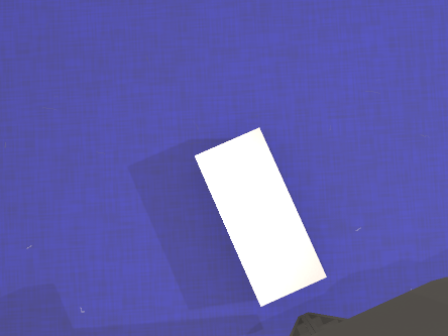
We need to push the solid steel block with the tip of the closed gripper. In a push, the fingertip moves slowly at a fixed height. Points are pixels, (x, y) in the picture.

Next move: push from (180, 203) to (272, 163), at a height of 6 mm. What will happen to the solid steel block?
It slides, and turns clockwise by about 45° (seen from above).

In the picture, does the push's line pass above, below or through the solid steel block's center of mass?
Above it

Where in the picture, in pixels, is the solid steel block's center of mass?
(259, 216)

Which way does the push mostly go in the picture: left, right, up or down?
right
